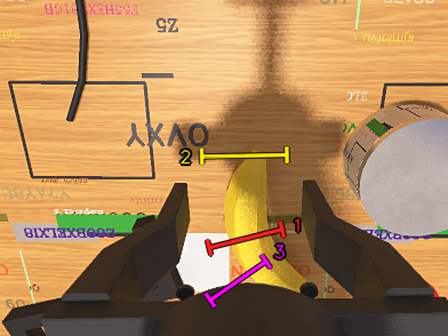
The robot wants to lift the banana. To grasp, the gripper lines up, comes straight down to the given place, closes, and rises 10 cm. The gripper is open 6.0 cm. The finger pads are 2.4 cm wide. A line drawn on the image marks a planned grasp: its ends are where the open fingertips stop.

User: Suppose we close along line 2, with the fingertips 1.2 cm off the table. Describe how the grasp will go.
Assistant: It slips out of the fingers as they lift.
